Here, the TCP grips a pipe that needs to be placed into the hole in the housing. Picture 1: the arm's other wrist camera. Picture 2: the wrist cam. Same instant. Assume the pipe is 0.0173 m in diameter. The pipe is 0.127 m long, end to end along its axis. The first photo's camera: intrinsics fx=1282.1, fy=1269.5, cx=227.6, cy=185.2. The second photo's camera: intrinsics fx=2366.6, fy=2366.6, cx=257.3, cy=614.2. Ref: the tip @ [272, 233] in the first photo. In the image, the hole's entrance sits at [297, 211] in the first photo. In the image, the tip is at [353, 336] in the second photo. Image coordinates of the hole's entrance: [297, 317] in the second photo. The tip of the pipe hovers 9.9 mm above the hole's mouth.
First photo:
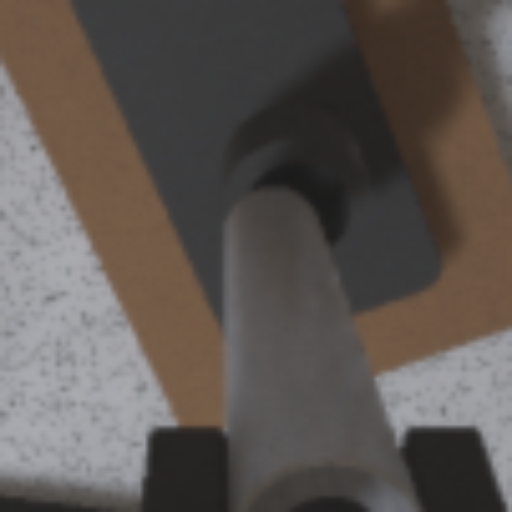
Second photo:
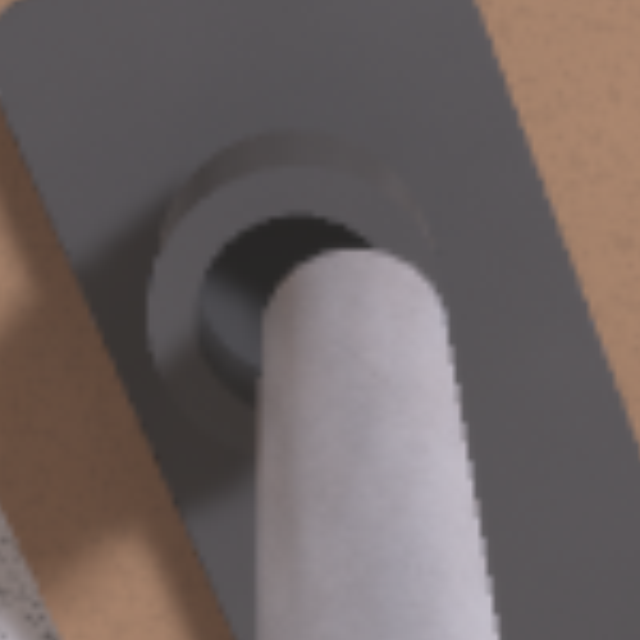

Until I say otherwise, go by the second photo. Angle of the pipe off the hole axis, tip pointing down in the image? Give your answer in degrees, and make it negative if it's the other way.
-10
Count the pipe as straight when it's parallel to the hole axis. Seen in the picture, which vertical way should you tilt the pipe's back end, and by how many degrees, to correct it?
Up, 10°
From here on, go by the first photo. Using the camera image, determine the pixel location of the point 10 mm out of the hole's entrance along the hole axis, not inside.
[300, 231]
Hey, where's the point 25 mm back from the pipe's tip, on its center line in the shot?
[278, 266]
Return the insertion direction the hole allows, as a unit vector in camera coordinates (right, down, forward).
[0.00, -0.34, 0.94]
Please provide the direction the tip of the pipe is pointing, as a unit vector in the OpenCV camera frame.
[0.00, -0.18, 0.98]
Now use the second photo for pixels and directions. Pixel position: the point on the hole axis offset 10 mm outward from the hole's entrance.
[299, 341]
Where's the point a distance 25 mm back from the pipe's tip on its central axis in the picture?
[363, 454]
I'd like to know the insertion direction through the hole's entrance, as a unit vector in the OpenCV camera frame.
[0.00, -0.34, 0.94]
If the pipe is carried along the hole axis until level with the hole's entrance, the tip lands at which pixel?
[349, 313]
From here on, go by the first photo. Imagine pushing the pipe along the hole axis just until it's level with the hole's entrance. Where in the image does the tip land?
[270, 213]
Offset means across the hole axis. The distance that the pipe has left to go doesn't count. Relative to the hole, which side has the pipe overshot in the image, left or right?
Left
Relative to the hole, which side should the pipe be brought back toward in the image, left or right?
Right
